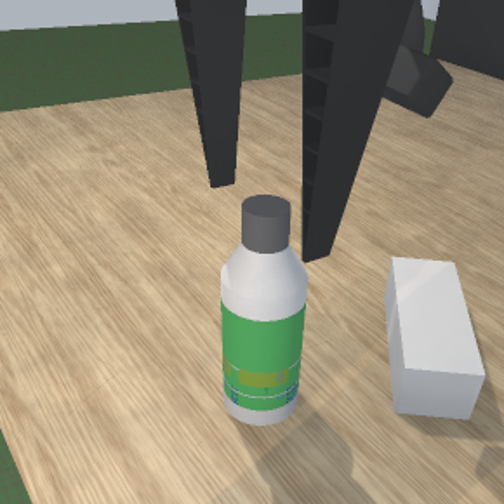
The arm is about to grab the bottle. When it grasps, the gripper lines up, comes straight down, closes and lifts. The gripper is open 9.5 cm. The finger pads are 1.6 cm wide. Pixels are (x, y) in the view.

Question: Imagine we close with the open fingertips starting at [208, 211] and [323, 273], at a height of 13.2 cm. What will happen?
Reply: It's held firmly, and lifts cleanly.
